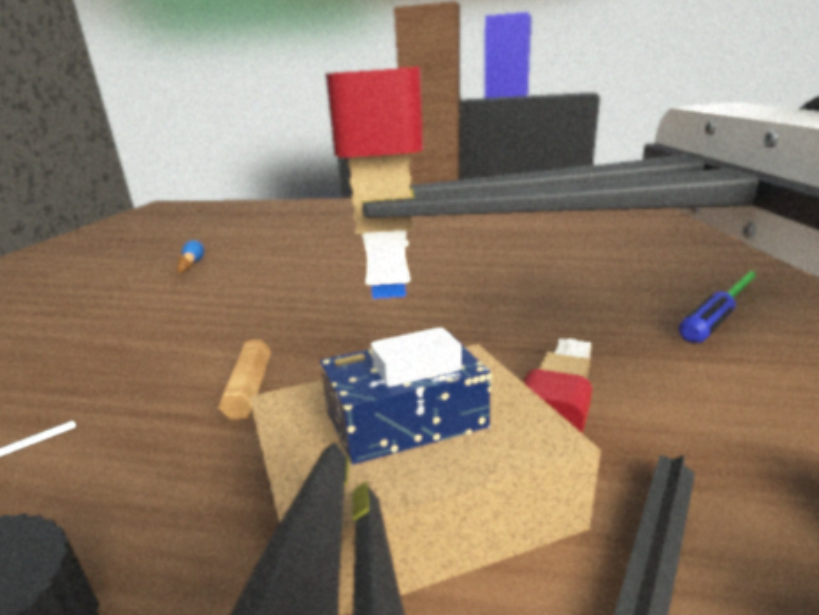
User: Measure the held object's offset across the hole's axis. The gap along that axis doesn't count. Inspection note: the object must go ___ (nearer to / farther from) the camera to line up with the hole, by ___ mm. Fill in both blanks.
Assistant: Nearer to, 36.5 mm

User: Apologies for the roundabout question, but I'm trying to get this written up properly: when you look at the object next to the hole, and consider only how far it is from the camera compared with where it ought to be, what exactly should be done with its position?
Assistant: Move it closer to the camera

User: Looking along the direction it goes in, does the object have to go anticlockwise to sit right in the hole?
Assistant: Yes

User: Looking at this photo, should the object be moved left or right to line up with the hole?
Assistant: It should be moved right.
